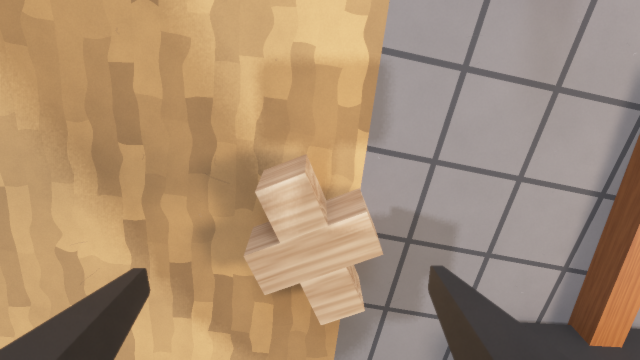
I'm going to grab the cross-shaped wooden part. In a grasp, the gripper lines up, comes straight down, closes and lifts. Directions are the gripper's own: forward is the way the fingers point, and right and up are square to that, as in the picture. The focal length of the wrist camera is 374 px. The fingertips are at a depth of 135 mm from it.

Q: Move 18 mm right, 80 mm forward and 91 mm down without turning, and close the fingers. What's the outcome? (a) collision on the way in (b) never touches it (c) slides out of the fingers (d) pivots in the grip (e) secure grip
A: b

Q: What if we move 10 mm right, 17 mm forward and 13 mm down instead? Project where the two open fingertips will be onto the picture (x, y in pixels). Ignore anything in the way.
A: (193, 281) and (437, 278)

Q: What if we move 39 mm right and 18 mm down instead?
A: (261, 319) and (527, 316)

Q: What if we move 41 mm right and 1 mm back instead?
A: (262, 279) and (542, 276)

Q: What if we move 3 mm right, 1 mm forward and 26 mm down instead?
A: (167, 334) and (428, 332)
